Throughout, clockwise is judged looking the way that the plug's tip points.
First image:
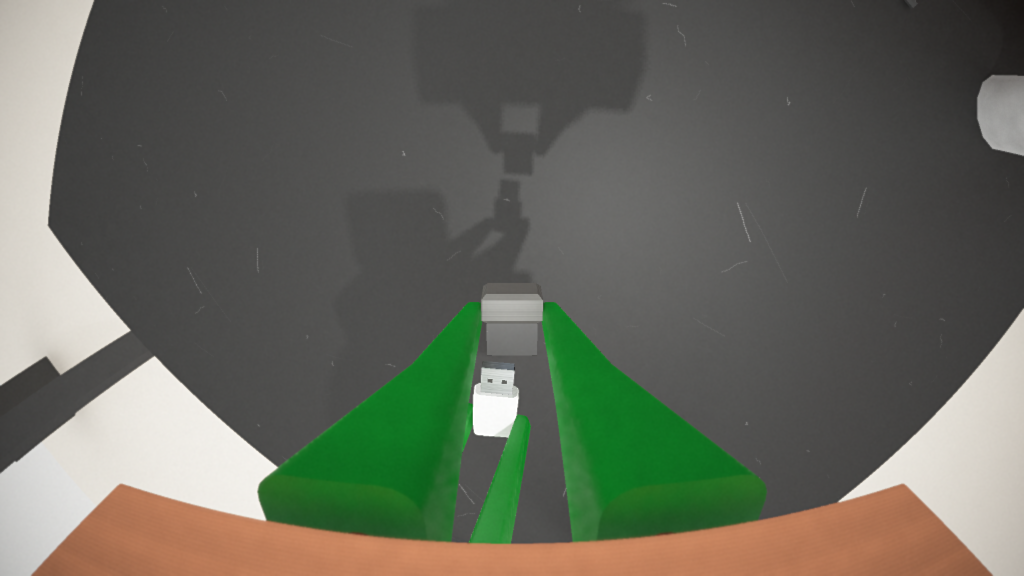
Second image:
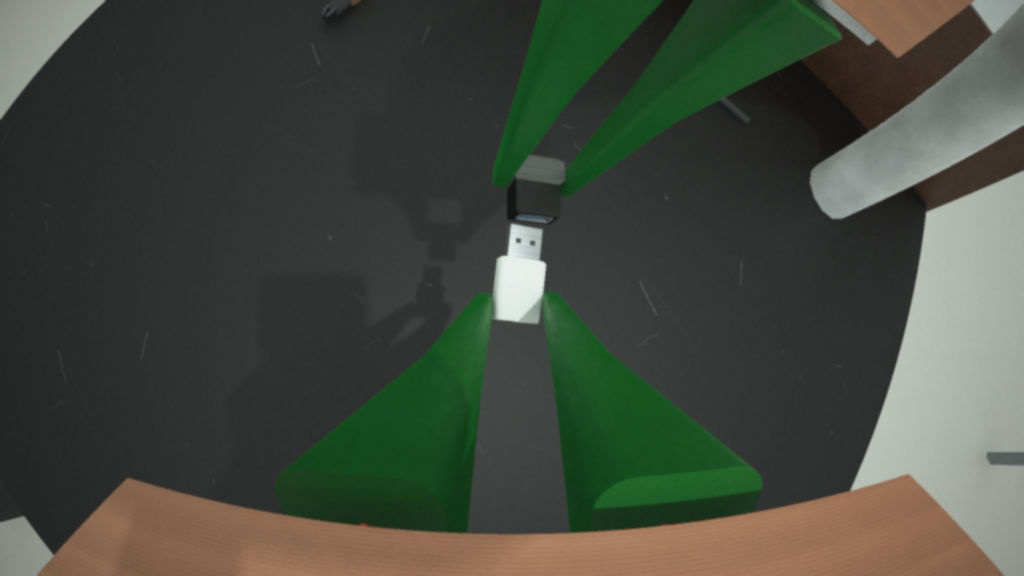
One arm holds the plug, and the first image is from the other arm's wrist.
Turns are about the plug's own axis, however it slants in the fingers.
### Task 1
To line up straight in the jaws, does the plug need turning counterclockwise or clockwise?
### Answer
Counterclockwise

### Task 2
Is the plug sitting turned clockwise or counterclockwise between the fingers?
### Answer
Clockwise
